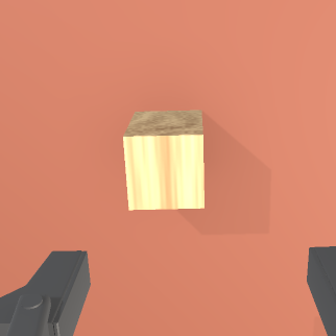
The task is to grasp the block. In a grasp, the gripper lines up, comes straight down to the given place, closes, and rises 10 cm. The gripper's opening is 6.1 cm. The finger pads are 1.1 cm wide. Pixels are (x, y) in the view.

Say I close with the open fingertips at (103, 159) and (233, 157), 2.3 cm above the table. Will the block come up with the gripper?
Yes.
